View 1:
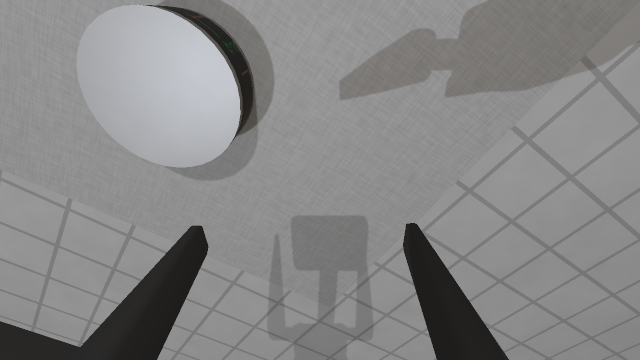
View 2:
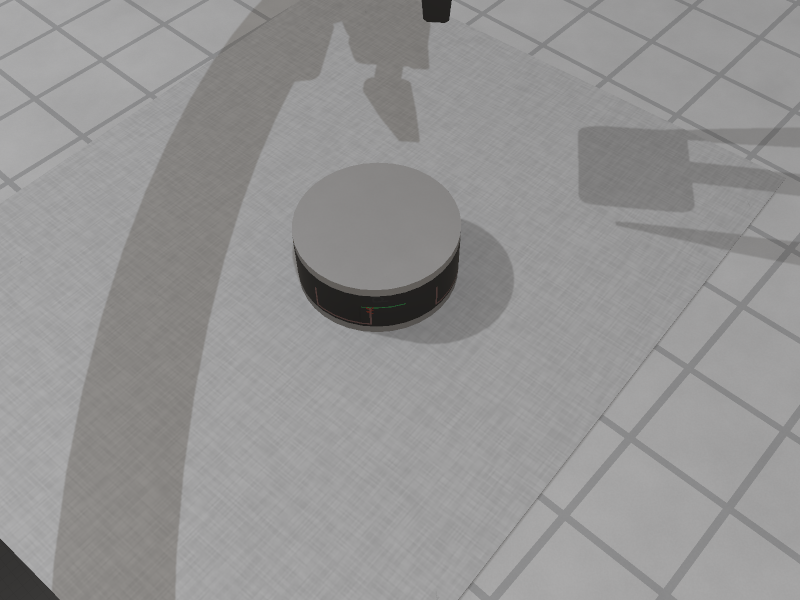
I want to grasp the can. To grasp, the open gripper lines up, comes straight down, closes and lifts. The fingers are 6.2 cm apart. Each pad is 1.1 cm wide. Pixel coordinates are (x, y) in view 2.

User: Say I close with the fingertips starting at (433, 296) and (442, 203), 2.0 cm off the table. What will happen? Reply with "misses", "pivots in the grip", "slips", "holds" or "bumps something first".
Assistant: bumps something first
